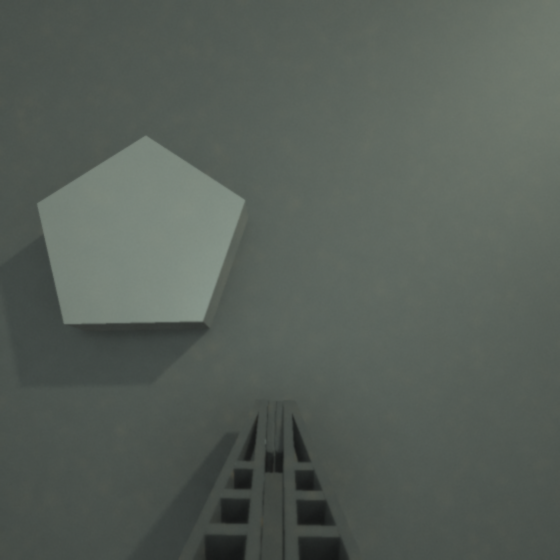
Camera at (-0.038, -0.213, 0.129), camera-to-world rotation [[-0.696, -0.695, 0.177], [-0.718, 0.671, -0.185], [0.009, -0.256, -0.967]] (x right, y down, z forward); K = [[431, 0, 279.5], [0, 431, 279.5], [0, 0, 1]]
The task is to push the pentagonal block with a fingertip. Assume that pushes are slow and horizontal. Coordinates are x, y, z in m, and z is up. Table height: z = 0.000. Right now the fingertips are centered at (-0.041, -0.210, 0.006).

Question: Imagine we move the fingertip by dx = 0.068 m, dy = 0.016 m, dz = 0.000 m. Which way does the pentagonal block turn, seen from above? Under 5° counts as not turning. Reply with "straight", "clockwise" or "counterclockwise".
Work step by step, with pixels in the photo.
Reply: The push goes from (275, 410) to (76, 278).
In the photo, it goes mostly left.
The center of mass is at (146, 241).
The push's line passes below the center of mass.
Pushing left, below the center of mass, turns it clockwise.
Answer: clockwise

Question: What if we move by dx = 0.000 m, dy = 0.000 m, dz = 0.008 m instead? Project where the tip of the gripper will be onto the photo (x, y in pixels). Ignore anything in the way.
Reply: (275, 411)

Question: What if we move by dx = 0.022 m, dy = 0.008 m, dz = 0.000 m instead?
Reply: (200, 373)

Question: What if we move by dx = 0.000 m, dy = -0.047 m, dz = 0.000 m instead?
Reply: (389, 294)

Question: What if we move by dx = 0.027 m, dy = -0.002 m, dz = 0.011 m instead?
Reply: (209, 328)
